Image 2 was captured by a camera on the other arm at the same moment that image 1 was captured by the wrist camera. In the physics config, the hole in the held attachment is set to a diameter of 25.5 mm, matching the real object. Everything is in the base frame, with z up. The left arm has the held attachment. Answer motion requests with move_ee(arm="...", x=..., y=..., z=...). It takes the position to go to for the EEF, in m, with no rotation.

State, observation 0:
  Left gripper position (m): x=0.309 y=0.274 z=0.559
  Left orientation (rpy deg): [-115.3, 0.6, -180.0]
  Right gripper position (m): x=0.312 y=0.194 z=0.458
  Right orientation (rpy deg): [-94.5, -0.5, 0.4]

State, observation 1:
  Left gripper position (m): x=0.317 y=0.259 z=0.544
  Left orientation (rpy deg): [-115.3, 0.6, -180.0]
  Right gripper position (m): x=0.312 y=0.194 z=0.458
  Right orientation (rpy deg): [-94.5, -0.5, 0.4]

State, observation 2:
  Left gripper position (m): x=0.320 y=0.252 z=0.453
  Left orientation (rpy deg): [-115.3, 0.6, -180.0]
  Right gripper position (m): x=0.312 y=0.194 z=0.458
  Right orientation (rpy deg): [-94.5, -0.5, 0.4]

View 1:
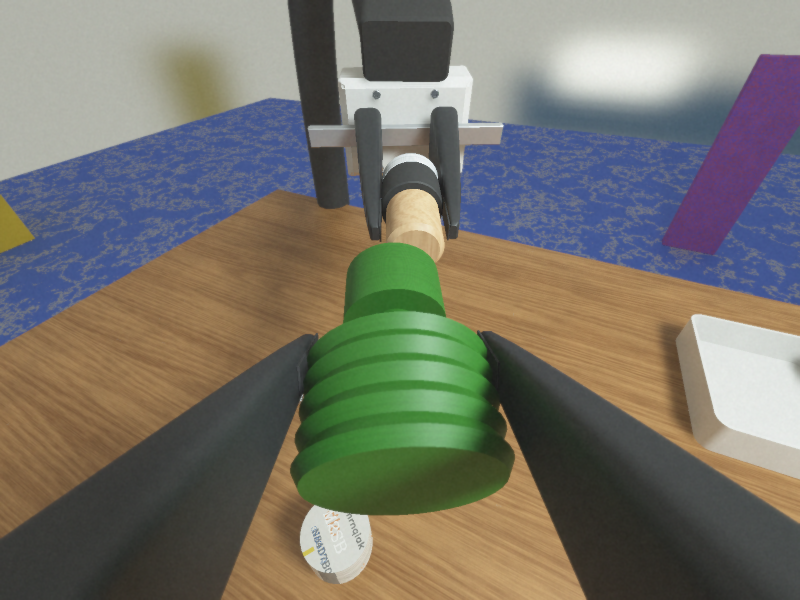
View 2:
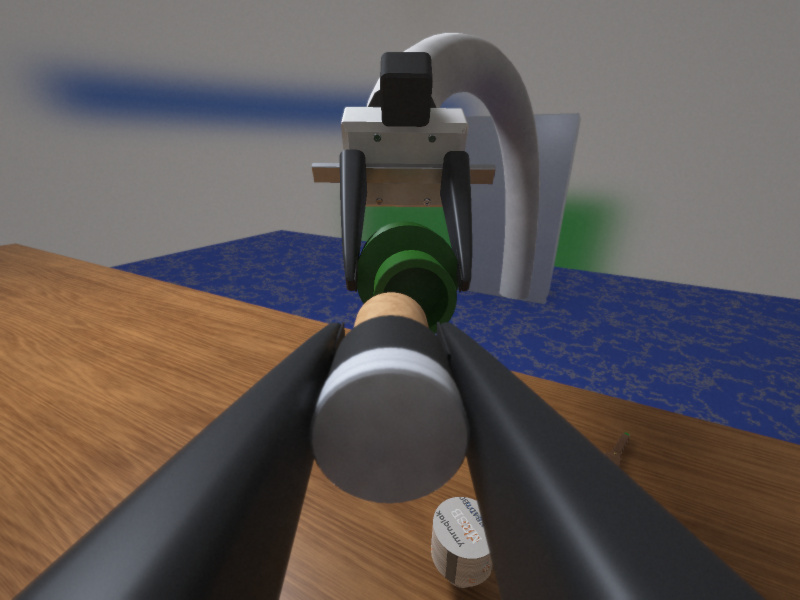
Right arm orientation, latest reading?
[-94.5, -0.5, 0.4]

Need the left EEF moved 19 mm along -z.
move_ee(arm="left", x=0.320, y=0.252, z=0.434)
